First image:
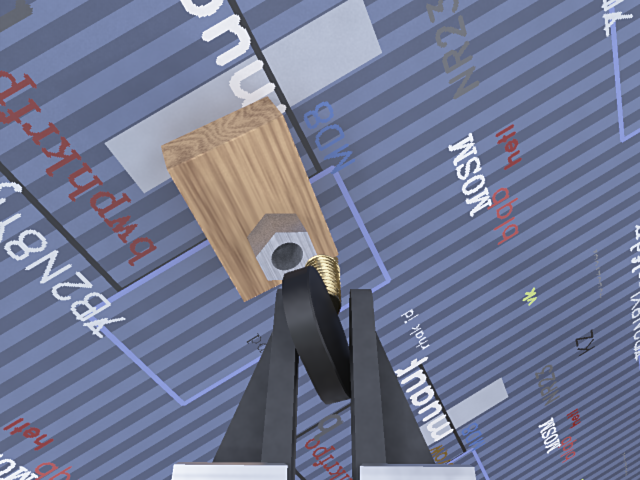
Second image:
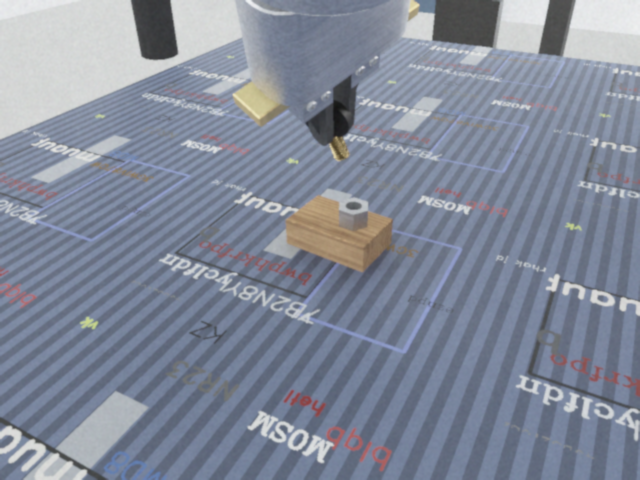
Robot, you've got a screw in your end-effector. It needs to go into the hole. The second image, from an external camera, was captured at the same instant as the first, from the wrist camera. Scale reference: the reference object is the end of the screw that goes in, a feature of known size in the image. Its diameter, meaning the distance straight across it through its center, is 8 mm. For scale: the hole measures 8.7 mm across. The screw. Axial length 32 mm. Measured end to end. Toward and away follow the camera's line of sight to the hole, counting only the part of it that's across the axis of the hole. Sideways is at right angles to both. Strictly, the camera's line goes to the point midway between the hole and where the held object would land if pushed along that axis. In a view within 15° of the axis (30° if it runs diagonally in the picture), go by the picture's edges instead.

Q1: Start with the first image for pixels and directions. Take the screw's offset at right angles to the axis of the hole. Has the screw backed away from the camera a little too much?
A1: No

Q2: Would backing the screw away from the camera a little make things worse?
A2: No

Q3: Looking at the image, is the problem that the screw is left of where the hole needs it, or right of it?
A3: It's right of it.

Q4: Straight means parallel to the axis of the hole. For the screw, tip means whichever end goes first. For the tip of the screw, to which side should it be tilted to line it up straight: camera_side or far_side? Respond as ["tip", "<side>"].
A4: ["tip", "camera_side"]

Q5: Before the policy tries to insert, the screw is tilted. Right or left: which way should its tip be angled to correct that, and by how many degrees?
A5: Left, 16.1 degrees

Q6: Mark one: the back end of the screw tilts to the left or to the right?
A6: left
